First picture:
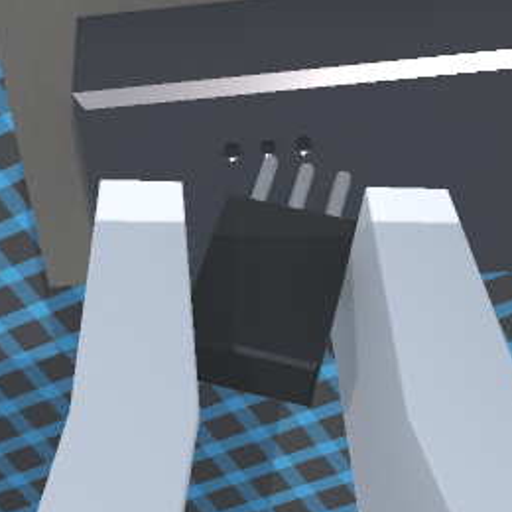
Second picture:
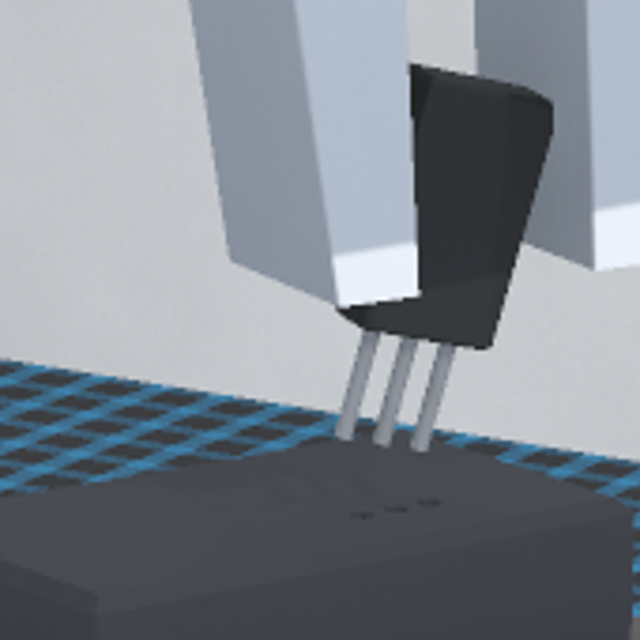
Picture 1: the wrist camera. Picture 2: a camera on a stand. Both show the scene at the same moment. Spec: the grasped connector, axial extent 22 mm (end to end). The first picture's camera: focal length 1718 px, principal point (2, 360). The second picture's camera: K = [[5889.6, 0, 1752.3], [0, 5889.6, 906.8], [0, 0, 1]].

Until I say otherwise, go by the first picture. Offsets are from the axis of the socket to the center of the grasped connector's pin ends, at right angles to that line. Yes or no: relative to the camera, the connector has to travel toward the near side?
No
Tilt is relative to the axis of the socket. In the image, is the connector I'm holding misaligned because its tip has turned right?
Yes
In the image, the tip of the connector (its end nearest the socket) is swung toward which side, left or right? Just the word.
right
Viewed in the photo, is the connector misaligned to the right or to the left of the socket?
Right
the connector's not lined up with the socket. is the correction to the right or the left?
to the left
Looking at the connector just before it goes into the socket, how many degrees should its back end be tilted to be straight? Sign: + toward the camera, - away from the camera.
-7°
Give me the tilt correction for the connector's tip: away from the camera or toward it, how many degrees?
Toward the camera, 7°
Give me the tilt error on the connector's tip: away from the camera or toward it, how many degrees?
Away from the camera, 7°
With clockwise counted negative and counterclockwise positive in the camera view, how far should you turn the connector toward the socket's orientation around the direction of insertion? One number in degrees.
+12°
